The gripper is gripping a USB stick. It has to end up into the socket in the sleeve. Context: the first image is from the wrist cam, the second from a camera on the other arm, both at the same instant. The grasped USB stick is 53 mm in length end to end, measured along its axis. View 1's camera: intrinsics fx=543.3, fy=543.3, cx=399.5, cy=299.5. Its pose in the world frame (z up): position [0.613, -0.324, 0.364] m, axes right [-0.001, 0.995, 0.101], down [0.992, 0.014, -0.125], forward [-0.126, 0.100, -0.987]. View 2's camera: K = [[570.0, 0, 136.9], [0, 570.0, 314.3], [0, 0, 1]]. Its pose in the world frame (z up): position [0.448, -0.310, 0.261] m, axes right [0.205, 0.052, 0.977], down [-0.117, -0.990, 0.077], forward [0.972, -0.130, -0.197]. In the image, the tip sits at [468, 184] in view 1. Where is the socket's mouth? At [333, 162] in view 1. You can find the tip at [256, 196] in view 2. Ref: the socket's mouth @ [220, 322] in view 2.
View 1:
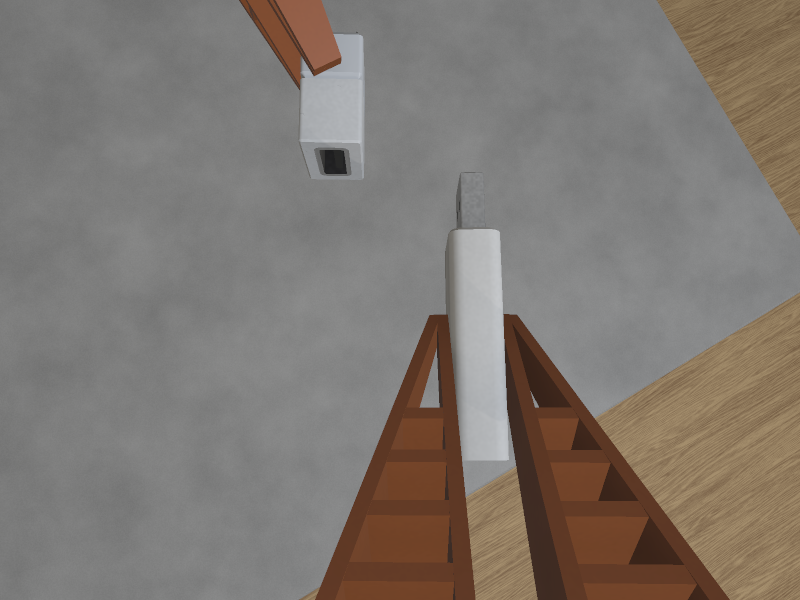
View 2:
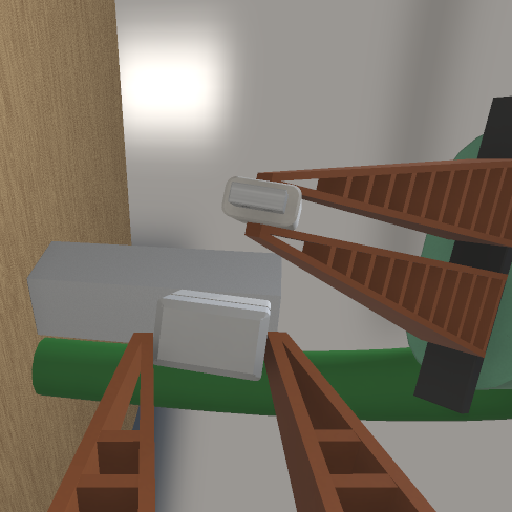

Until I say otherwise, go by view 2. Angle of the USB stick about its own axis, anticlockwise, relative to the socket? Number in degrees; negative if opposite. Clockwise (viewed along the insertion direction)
4
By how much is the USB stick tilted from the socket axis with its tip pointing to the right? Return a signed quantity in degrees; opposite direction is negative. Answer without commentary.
-2
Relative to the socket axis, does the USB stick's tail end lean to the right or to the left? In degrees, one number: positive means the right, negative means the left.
2
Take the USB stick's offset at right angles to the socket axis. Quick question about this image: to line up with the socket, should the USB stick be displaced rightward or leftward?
It should be displaced leftward.
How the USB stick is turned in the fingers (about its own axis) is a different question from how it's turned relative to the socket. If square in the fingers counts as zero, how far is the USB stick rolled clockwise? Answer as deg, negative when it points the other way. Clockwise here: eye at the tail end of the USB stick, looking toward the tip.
0
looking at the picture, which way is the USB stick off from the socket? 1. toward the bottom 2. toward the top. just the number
2
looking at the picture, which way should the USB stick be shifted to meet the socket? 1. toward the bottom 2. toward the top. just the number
1
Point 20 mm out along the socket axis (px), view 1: [332, 255]
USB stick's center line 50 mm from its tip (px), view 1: [476, 438]
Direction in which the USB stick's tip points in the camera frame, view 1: [0.00, -0.98, 0.20]
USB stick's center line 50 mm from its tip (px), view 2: [269, 211]
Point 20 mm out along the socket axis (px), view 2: [227, 312]
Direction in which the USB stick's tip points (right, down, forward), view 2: [-0.28, 0.11, -0.96]
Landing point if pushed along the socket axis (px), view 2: [256, 193]
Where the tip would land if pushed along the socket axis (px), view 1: [468, 157]
